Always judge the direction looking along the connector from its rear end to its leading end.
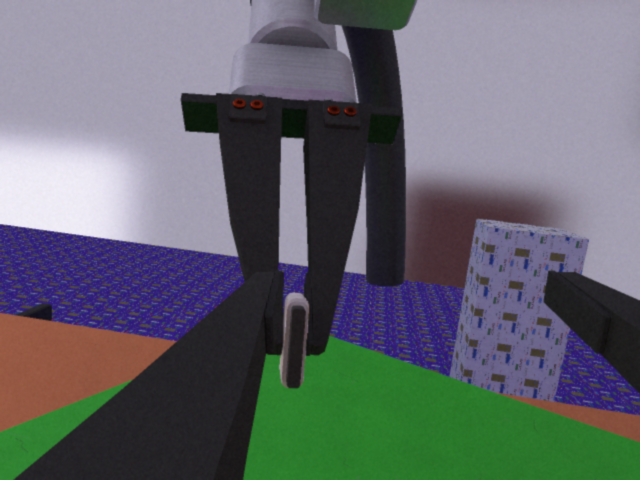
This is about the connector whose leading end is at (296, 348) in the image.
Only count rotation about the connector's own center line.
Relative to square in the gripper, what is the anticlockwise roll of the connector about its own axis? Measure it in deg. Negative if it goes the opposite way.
+2
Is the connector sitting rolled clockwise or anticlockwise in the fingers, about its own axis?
Anticlockwise
